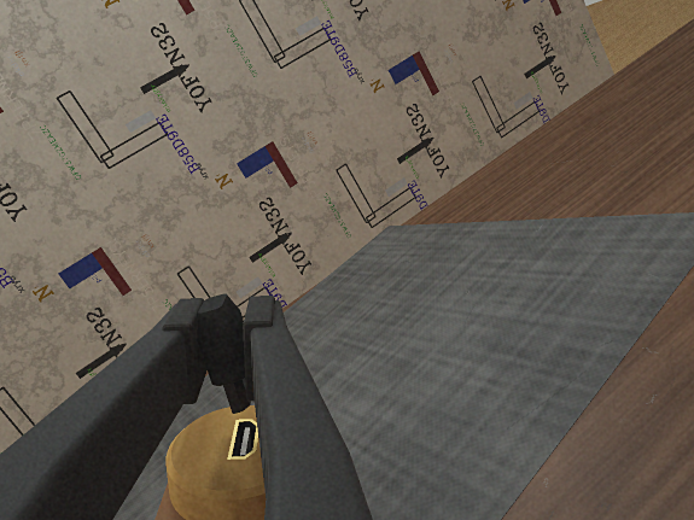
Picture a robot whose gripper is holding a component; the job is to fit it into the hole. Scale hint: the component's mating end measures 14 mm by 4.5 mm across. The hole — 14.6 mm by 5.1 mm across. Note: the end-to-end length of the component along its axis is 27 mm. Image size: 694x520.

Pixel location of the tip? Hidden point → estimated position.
x=244, y=399

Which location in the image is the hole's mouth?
x=245, y=438

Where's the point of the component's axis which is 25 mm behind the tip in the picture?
x=215, y=311

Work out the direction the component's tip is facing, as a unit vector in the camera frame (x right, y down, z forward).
[0.26, 0.95, 0.18]

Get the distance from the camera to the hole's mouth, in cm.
16.2 cm

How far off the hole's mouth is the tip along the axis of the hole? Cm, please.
0.96 cm

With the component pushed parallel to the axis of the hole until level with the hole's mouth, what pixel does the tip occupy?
x=246, y=430

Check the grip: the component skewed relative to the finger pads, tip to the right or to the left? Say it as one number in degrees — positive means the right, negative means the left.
14.3

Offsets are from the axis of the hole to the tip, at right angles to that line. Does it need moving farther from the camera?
No.

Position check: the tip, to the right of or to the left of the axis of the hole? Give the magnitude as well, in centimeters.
Right, 0.04 cm

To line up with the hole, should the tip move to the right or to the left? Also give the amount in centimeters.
Left, 0.04 cm

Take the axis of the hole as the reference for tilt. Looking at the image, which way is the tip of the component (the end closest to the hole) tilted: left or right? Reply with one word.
right

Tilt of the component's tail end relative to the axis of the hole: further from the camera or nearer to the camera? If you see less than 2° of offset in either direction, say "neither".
Further
